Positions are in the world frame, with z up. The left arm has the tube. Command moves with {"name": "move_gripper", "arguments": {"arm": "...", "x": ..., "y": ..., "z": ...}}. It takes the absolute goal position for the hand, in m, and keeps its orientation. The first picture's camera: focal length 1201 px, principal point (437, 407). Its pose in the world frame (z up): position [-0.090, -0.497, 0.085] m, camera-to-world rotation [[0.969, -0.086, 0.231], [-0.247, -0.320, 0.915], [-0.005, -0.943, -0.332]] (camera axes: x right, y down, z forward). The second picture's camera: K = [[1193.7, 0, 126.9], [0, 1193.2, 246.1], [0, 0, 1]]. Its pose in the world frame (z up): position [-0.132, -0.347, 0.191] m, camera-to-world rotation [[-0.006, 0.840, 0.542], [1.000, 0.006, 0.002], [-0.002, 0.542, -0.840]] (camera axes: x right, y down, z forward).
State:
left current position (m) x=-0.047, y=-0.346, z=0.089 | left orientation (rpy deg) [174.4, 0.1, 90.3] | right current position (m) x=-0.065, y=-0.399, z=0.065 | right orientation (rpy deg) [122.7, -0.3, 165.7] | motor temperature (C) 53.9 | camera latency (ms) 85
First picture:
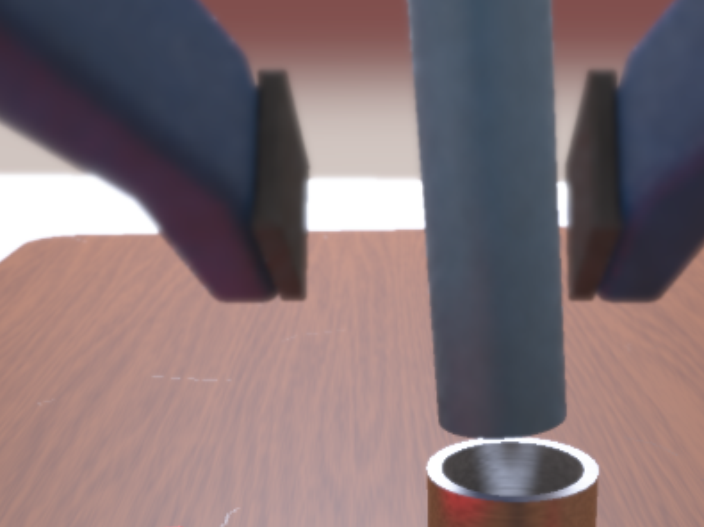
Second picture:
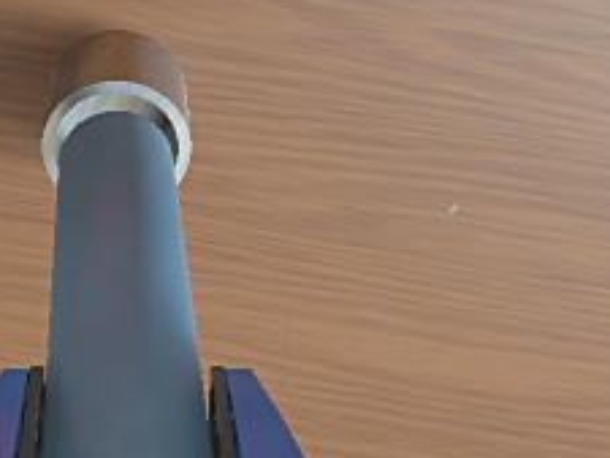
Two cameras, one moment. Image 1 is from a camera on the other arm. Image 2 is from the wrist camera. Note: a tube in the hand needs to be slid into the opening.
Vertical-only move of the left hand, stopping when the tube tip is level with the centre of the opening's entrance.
{"name": "move_gripper", "arguments": {"arm": "left", "x": -0.047, "y": -0.346, "z": 0.081}}

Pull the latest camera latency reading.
85 ms

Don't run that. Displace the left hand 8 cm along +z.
{"name": "move_gripper", "arguments": {"arm": "left", "x": -0.047, "y": -0.346, "z": 0.169}}
